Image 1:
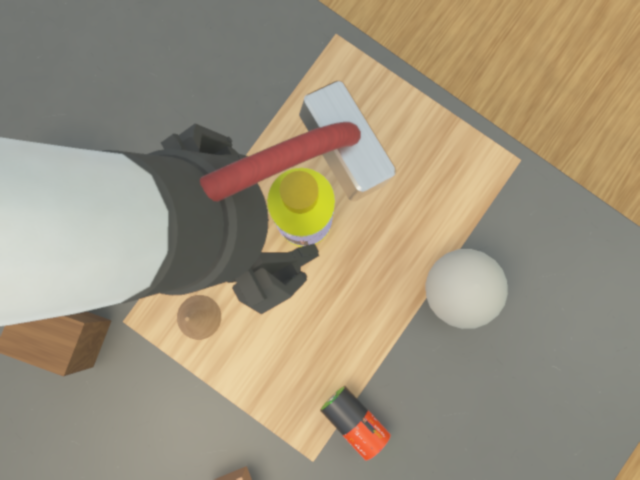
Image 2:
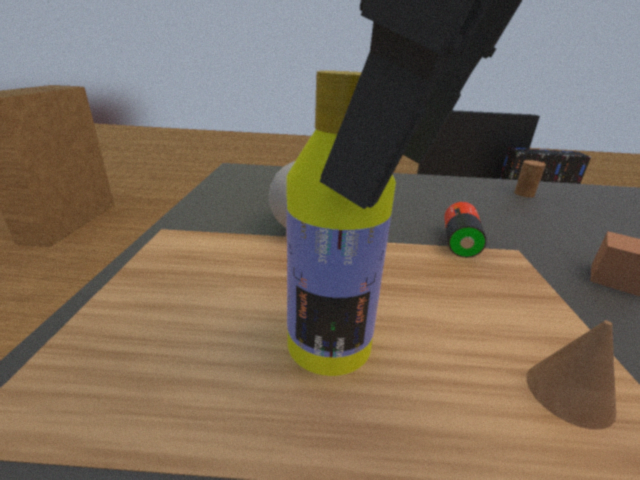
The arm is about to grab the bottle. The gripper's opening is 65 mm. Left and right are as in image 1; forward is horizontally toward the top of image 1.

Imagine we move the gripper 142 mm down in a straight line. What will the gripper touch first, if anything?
The bottle
